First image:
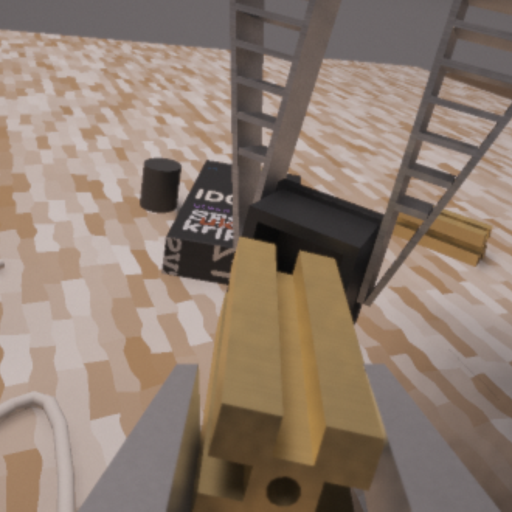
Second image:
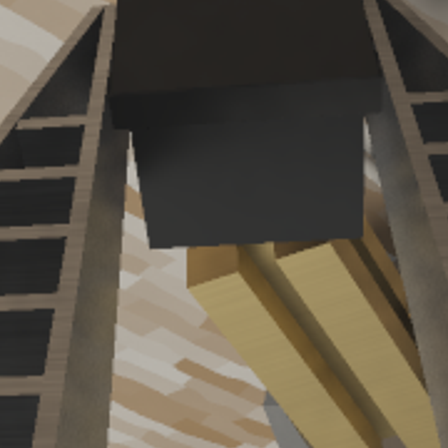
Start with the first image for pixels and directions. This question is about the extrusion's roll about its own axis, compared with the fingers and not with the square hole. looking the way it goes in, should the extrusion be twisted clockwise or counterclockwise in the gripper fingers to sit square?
counterclockwise
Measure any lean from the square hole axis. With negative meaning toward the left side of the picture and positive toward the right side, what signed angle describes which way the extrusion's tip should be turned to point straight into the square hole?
+21°
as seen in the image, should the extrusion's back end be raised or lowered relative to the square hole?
it should be raised.
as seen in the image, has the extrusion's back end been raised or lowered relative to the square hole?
it's been lowered.
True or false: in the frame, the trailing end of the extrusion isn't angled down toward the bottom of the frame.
False
